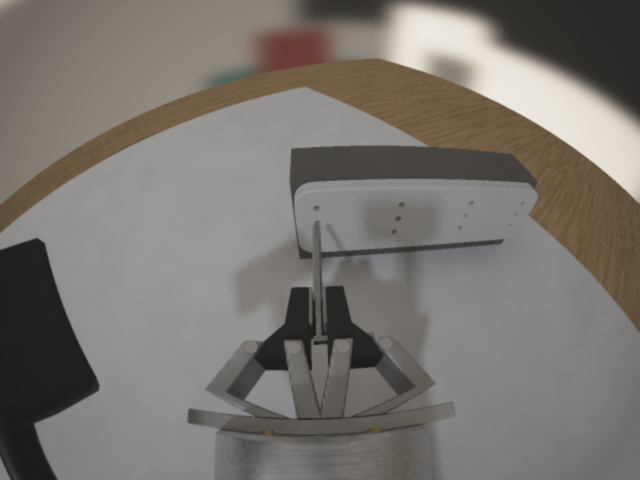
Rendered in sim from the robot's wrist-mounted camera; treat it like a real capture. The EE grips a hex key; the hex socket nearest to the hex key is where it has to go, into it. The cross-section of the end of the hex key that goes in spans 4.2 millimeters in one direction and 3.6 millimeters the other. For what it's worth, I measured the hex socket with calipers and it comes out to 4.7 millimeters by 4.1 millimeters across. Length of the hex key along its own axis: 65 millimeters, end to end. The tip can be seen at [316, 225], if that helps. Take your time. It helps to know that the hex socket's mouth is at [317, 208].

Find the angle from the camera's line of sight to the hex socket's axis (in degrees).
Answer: 42 degrees
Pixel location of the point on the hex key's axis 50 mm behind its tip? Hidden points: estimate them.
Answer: [318, 311]
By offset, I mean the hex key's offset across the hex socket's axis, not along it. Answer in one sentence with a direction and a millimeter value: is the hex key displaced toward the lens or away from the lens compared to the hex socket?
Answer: It is displaced 3.3 mm toward the lens.
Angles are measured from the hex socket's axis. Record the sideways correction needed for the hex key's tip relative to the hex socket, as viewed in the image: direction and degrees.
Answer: Left, 2°
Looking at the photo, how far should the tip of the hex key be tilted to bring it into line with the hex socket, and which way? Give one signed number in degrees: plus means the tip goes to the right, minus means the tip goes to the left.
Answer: -2°
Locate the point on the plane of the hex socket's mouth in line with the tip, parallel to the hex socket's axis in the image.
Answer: [314, 204]
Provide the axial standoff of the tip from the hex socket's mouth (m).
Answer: 0.0173 m
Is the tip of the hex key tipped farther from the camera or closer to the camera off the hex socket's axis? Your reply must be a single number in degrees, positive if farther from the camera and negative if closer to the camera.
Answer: 0
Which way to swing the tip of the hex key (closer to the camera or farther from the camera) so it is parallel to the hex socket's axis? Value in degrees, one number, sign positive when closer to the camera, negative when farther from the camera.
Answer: 0
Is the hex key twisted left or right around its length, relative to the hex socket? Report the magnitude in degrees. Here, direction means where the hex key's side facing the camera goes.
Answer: Unclear from this view: somewhere between 6 degrees left and 38 degrees right. A closer look or another angle would help.
